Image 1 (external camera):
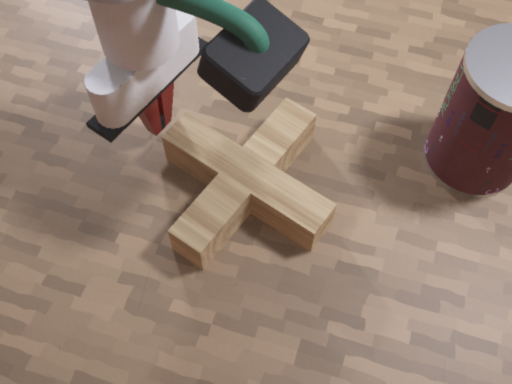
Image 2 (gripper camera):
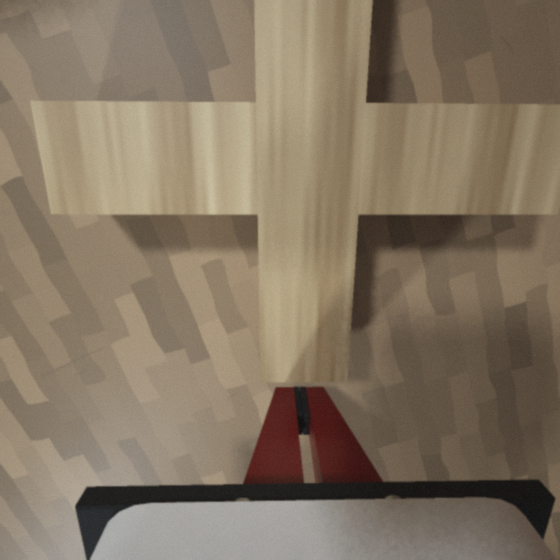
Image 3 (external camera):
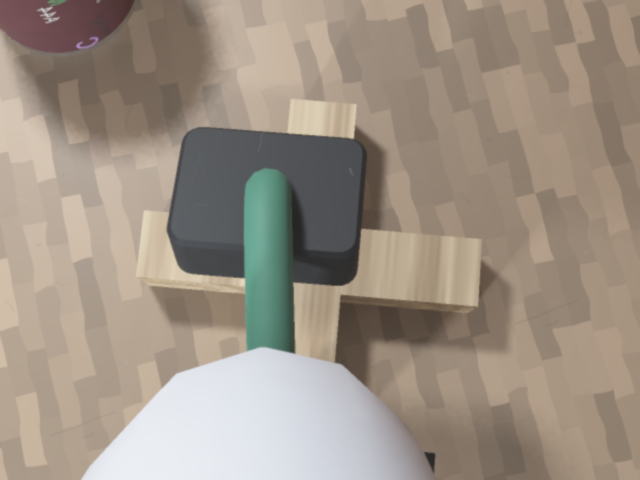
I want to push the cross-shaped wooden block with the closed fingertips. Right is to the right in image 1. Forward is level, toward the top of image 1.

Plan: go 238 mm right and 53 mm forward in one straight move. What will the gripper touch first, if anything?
The cross-shaped wooden block
